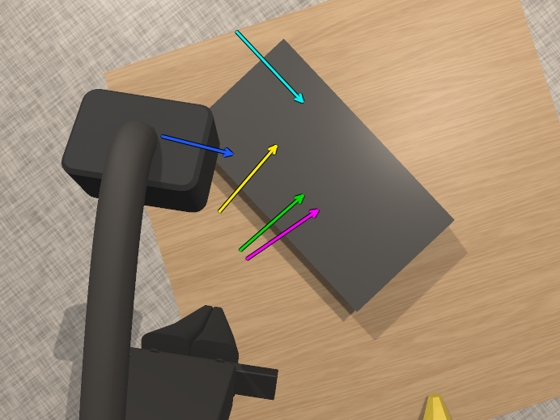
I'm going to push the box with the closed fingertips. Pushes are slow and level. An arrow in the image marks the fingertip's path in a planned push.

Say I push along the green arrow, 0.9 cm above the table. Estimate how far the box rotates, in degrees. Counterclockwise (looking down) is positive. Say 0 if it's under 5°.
0
